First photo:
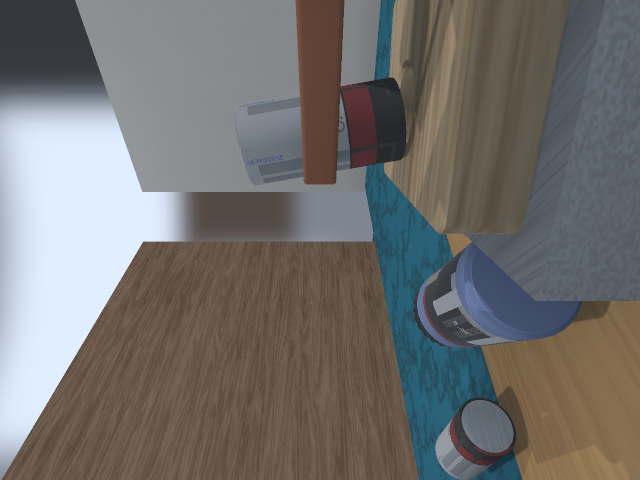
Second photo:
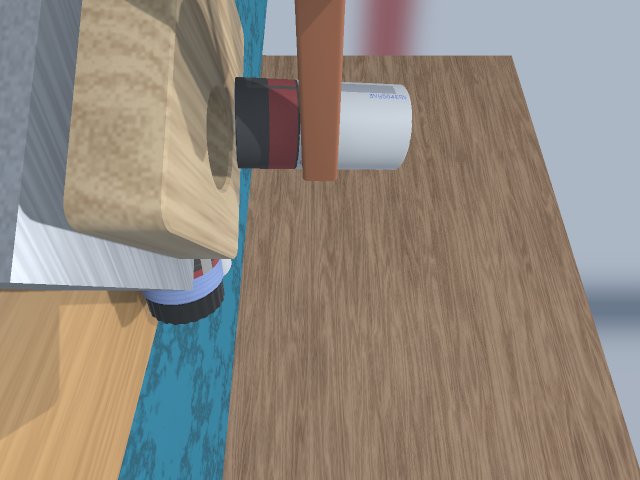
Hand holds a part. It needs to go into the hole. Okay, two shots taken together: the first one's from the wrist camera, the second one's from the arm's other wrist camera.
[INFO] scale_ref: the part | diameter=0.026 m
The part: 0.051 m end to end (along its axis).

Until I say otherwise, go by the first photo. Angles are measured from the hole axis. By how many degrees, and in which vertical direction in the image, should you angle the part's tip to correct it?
9° down

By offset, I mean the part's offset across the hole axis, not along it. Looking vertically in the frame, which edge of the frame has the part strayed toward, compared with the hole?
The bottom edge

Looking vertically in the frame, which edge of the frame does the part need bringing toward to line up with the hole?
The top edge

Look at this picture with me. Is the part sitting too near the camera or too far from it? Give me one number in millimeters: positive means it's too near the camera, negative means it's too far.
+7 mm

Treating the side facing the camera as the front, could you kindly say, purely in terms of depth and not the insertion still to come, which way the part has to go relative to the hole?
Toward the back

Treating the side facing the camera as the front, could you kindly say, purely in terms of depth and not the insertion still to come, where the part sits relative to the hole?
In front of it
